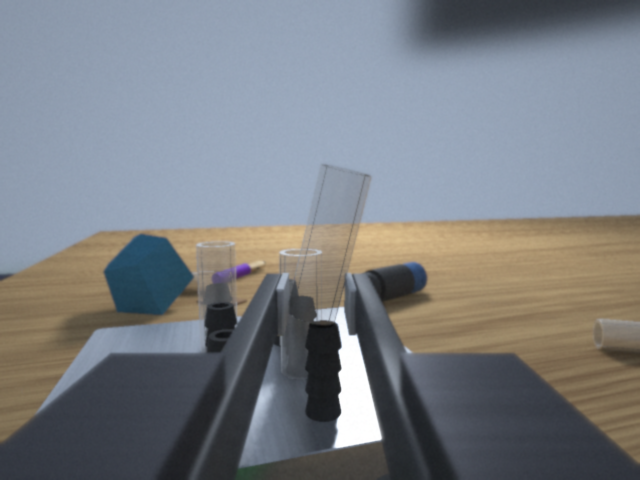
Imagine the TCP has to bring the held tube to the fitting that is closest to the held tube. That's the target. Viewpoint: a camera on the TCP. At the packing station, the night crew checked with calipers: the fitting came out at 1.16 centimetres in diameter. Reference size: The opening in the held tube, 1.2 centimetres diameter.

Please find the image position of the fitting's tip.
(323, 325)
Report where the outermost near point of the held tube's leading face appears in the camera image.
(310, 323)
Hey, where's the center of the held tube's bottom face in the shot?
(311, 315)
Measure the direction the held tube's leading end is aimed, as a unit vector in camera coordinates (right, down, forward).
[-0.23, 0.96, 0.13]
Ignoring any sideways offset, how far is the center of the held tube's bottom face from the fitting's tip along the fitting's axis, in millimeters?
1.9 mm
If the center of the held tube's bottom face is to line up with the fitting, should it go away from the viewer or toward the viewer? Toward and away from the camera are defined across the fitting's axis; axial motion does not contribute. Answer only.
Toward
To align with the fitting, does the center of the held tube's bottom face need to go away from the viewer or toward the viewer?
Toward
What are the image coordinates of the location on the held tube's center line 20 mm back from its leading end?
(325, 253)
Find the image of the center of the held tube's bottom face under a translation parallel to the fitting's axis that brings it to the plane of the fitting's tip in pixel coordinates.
(311, 321)
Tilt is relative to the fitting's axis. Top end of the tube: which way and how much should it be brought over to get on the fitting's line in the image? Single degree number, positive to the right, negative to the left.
-13°
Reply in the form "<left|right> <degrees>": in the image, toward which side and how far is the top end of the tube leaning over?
right 13
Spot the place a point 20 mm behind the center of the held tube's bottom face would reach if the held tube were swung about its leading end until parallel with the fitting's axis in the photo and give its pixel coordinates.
(310, 252)
